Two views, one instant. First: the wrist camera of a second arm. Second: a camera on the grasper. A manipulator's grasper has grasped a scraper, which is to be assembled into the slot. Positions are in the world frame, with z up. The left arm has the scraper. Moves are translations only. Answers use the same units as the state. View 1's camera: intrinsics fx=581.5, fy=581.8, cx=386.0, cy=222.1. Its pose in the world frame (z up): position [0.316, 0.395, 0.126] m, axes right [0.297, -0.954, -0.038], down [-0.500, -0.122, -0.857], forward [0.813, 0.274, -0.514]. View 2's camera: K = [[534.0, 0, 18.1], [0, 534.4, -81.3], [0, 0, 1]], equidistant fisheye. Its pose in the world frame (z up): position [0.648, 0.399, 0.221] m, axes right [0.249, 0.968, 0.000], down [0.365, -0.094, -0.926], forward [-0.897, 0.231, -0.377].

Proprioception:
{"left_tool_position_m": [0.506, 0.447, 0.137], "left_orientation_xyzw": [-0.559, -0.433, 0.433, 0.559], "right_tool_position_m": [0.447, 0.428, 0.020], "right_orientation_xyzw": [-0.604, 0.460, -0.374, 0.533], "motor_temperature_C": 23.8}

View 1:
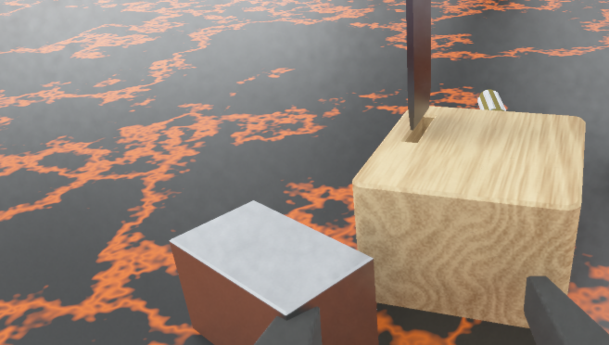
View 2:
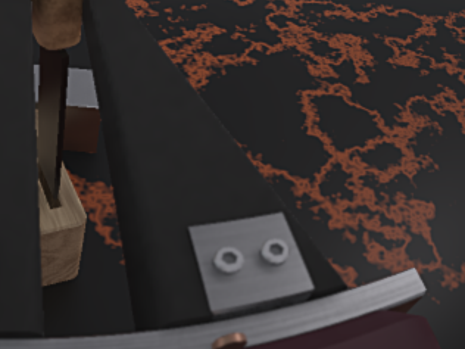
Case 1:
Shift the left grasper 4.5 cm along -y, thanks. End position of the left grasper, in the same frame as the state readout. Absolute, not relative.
[0.506, 0.402, 0.137]
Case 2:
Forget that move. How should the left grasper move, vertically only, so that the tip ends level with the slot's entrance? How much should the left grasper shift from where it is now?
[0.000, 0.000, -0.003]
